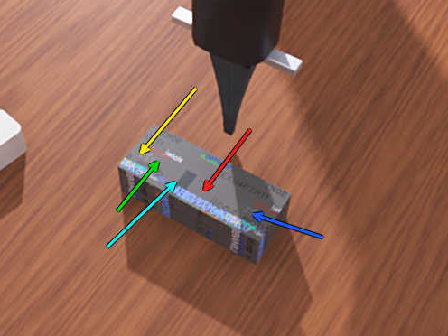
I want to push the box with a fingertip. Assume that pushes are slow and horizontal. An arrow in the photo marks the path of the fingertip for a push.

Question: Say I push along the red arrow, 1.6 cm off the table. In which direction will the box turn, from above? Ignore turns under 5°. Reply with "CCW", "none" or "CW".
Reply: none
